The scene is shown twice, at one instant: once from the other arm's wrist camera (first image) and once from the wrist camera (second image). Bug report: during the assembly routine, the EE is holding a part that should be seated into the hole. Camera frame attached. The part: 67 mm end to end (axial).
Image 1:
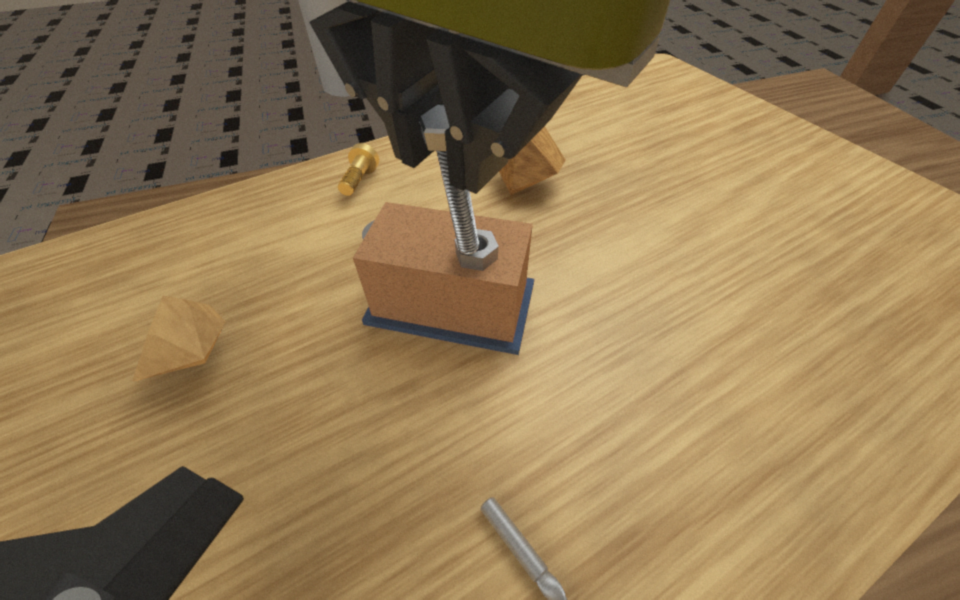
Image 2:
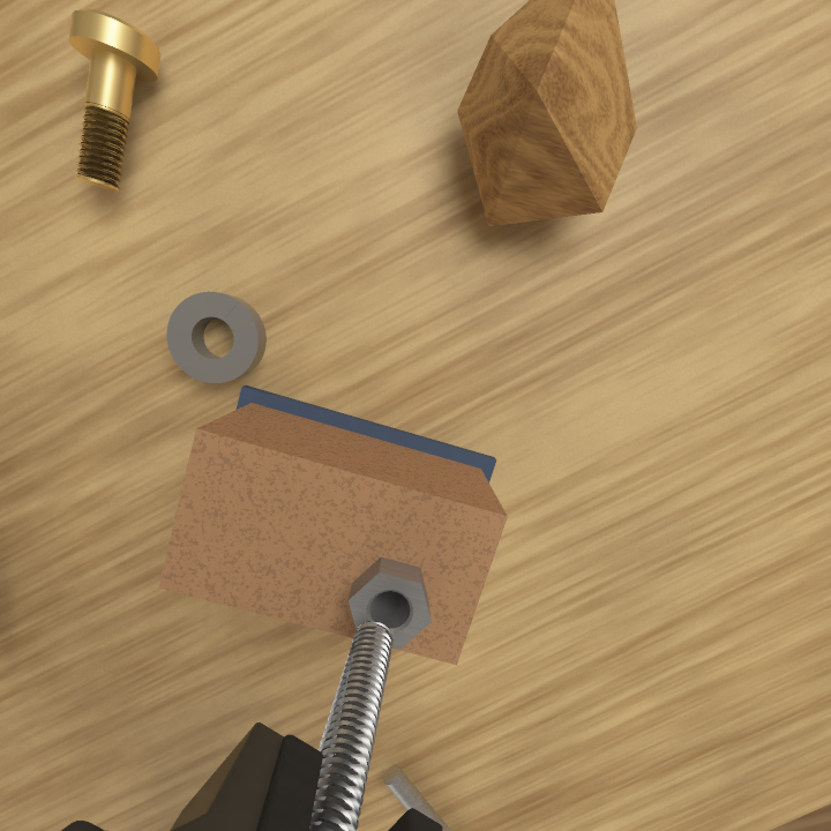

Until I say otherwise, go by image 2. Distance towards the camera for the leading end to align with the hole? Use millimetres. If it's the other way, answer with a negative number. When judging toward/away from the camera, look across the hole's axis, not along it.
6
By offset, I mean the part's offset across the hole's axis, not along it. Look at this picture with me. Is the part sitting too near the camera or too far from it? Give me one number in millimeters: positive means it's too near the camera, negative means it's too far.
-6 mm
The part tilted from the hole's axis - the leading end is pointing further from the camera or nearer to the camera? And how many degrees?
Nearer, 4°
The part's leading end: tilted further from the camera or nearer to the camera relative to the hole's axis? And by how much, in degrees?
Nearer, 4°
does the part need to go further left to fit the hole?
no
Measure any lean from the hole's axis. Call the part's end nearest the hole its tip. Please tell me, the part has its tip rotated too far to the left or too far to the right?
Too far to the right.
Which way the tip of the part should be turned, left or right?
It should be turned to the left.
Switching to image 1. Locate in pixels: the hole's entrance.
[476, 242]
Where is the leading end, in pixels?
[468, 246]
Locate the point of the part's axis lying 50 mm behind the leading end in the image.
[450, 157]
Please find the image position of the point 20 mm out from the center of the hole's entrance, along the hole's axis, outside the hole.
[475, 209]
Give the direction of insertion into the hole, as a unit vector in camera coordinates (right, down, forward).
[0.01, 0.63, 0.78]
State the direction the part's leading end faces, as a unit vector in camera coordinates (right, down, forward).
[0.11, 0.57, 0.82]
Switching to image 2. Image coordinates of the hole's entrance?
[389, 611]
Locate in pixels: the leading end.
[374, 637]
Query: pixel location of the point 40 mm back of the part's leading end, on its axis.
[336, 788]
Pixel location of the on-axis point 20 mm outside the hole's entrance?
[387, 662]
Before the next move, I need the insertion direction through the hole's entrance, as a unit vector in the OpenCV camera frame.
[-0.02, -0.16, 0.99]
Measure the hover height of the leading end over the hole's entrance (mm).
3 mm
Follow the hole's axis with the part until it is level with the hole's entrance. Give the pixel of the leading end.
[375, 630]
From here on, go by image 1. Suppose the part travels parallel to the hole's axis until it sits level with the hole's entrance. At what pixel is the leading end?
[468, 250]
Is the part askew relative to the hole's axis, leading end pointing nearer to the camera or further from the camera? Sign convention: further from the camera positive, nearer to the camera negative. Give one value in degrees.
4
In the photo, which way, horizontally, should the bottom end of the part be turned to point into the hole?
Left
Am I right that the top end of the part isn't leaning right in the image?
Yes
